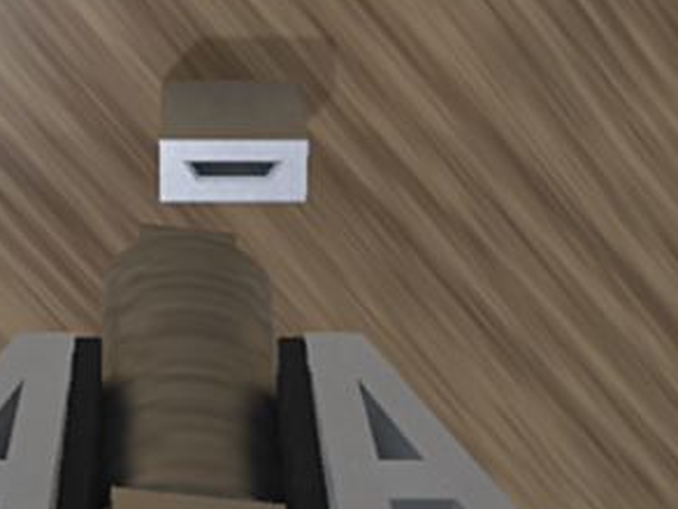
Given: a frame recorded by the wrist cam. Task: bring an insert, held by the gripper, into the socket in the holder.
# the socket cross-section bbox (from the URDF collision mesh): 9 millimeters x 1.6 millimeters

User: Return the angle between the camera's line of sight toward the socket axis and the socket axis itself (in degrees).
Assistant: 30°
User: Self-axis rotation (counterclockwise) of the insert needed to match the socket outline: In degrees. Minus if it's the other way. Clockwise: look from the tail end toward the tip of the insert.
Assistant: 7
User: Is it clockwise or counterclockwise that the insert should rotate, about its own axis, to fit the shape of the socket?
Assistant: counterclockwise
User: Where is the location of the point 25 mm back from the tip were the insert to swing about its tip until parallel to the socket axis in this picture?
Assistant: [190, 437]
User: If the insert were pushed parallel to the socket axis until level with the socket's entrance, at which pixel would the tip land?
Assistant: [185, 135]
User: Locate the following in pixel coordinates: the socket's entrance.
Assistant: [233, 171]
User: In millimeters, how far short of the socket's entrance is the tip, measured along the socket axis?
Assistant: 18.1 mm
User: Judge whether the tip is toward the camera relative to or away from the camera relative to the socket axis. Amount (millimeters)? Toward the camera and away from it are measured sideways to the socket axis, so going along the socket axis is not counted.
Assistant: toward, 4.4 mm
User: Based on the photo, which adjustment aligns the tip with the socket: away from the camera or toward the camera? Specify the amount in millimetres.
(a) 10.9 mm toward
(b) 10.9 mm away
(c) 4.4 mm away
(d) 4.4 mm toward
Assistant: c
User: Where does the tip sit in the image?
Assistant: [187, 234]
